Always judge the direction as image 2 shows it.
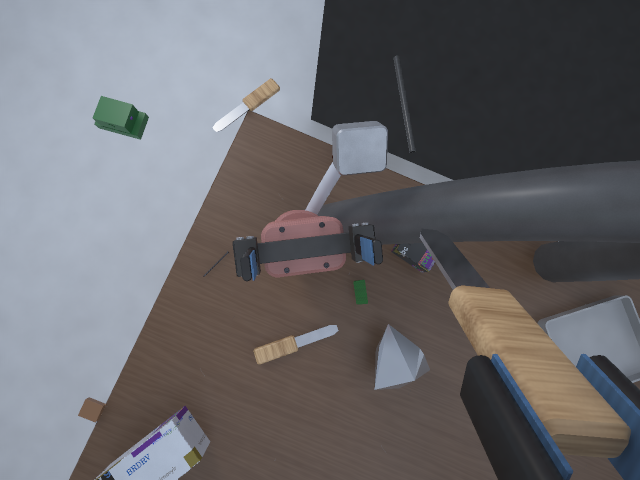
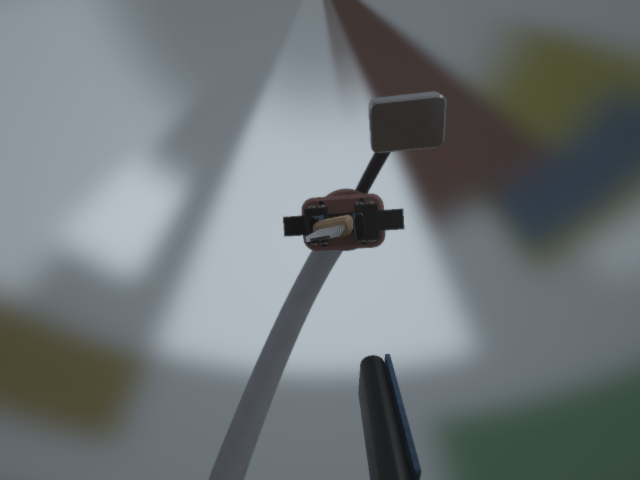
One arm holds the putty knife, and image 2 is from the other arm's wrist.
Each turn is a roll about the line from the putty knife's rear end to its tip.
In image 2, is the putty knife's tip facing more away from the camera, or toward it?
toward

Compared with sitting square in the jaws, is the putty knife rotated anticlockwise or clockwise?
anticlockwise

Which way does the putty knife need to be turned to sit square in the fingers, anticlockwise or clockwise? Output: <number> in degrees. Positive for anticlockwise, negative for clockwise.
-7

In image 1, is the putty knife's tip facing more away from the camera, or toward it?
away
